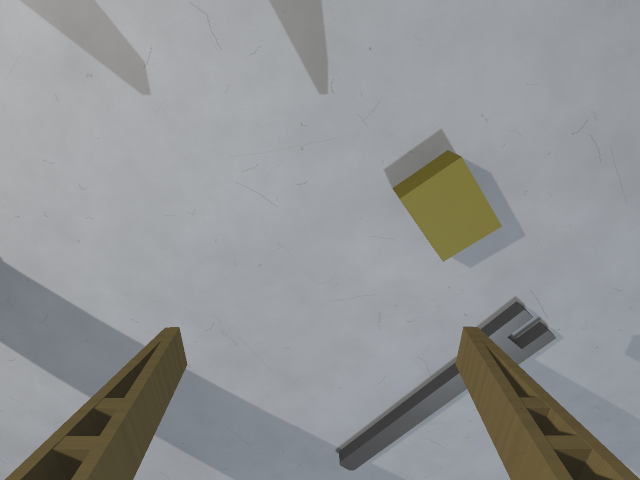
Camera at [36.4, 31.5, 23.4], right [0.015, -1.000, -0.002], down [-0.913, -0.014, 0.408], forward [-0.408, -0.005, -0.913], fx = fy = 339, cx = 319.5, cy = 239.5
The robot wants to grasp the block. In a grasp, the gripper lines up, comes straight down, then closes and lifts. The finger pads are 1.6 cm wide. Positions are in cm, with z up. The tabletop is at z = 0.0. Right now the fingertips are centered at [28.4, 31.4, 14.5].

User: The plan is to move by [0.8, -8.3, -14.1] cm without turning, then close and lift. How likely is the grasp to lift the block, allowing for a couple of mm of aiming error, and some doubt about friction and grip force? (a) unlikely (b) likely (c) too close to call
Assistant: b

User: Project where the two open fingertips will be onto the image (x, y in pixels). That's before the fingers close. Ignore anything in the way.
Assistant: [372, 201] and [504, 201]

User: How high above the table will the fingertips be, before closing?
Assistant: 0.4 cm

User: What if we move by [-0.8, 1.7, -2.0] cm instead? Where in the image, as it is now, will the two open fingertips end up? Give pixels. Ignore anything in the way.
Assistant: [161, 328] and [393, 328]
